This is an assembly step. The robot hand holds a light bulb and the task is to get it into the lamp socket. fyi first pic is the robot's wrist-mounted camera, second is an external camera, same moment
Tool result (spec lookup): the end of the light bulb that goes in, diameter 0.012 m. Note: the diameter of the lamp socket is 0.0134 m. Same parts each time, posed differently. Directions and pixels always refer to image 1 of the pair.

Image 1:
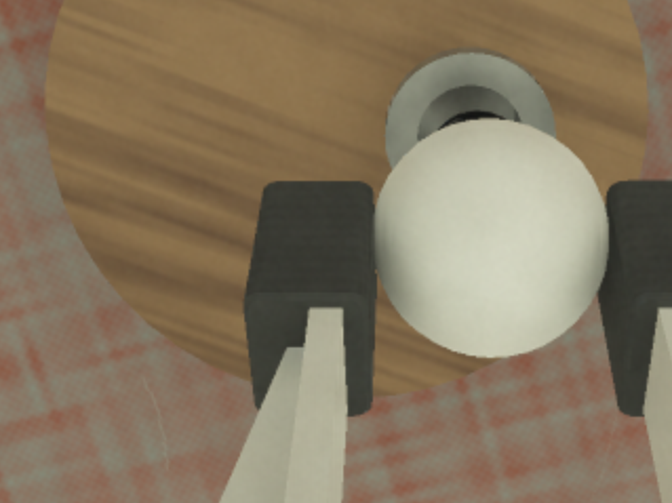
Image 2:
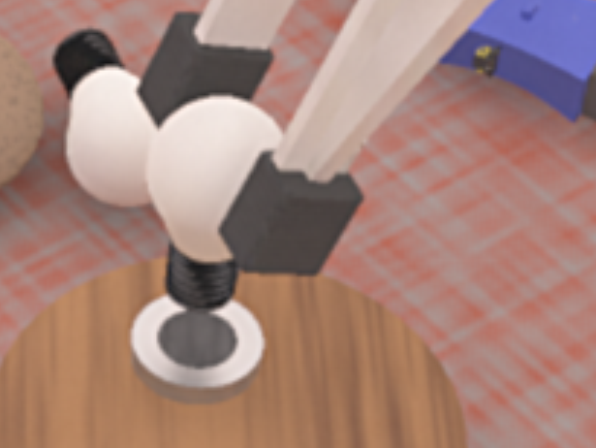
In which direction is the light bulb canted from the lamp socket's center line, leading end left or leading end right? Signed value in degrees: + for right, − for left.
1
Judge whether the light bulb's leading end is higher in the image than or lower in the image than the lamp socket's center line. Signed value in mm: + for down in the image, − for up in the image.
-0.7
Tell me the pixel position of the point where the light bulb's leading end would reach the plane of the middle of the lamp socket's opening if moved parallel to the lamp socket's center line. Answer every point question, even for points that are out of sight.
(471, 131)
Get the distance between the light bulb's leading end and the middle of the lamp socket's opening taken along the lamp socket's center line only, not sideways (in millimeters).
12.2

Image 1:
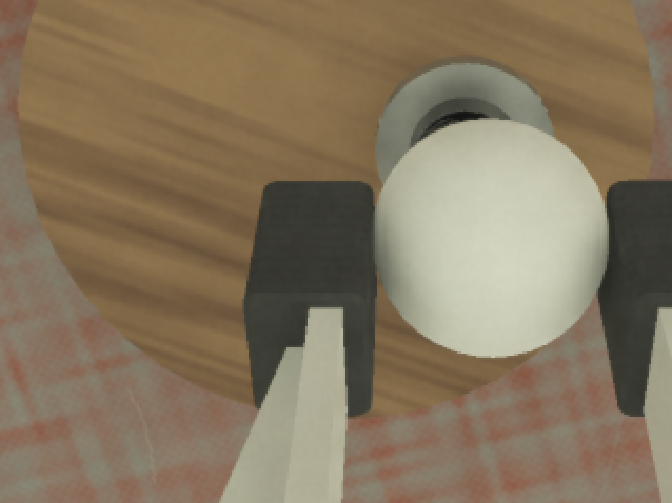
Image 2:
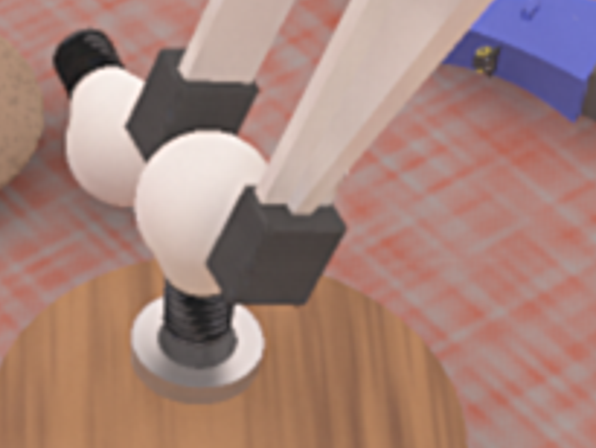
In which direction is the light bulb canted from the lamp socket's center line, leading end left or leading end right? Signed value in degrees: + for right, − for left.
-3
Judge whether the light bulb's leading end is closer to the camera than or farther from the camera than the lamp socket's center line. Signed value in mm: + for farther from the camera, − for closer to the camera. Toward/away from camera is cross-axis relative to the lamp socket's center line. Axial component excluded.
-0.6
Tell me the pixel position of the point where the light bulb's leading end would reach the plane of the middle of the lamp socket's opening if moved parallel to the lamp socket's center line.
(462, 147)
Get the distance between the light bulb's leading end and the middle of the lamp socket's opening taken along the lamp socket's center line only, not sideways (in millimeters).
4.2
